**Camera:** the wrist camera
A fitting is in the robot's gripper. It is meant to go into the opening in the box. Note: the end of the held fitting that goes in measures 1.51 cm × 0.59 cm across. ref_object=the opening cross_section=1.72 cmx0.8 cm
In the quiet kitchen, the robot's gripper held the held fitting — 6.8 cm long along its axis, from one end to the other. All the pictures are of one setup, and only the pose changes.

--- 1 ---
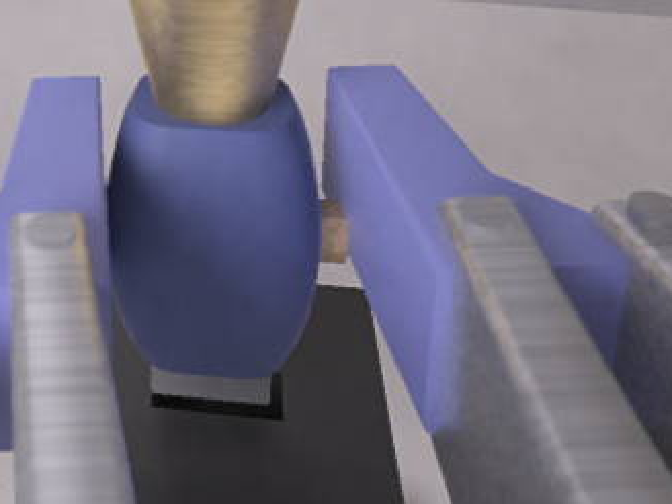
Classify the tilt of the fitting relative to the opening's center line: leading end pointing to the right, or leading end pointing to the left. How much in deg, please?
0 degrees
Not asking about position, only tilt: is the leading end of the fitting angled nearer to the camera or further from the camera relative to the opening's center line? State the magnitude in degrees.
0 degrees
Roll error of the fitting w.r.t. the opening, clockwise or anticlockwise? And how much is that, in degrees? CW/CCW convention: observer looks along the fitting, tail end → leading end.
1 degree anticlockwise
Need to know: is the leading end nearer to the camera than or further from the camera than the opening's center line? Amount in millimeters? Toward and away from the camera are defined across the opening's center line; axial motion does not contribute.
2.3 mm nearer
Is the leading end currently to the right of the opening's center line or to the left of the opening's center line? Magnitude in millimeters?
0.8 mm left
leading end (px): (210, 381)
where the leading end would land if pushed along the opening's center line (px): (210, 402)

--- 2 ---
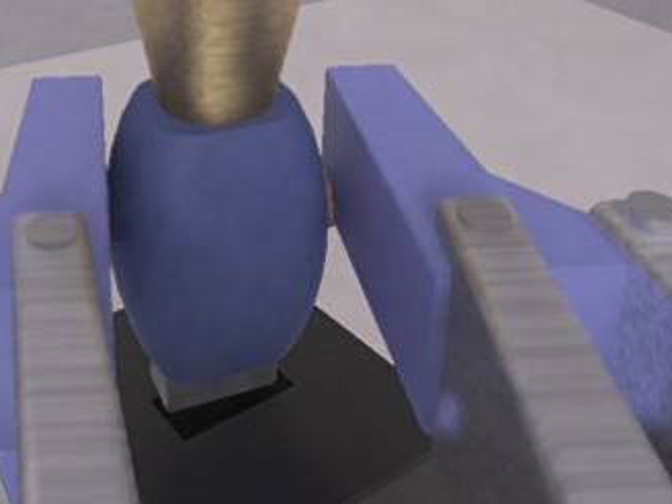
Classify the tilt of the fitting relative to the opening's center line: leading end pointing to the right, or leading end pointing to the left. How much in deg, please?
3 degrees left
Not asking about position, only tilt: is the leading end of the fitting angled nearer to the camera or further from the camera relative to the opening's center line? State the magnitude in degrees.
6 degrees further
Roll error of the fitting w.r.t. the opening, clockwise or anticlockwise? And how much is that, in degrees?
12 degrees clockwise
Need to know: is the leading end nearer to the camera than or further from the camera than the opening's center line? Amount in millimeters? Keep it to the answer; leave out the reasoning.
1.5 mm further
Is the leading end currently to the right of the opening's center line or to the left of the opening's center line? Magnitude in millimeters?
1.2 mm left
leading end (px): (213, 381)
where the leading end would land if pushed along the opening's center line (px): (213, 384)

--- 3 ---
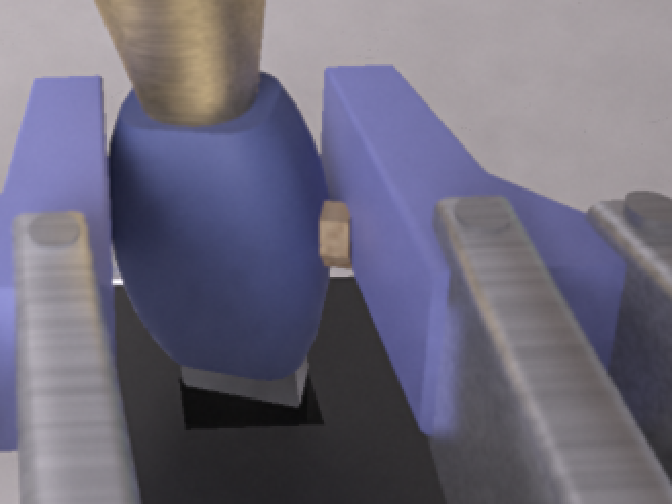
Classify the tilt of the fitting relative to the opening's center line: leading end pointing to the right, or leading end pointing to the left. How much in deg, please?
8 degrees right
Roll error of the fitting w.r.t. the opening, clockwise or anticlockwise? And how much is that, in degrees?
24 degrees clockwise
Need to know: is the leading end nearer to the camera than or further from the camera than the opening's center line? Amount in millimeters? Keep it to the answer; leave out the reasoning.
2.2 mm further
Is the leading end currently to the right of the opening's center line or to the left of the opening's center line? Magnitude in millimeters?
0.4 mm left
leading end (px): (246, 378)
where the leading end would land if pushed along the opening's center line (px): (246, 386)

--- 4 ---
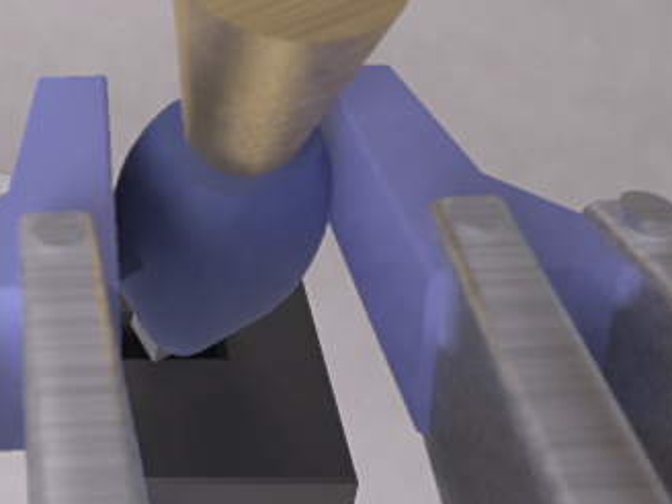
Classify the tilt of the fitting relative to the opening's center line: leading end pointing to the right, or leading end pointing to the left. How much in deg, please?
6 degrees left
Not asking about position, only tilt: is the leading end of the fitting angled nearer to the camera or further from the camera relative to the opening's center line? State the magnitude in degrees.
10 degrees further
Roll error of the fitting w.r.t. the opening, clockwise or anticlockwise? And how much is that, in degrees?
29 degrees anticlockwise
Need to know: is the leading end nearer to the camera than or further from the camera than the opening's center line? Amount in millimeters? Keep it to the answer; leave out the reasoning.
0.5 mm further
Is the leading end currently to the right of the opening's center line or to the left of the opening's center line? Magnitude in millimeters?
2.9 mm right
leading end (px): (186, 322)
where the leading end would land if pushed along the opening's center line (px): (185, 334)
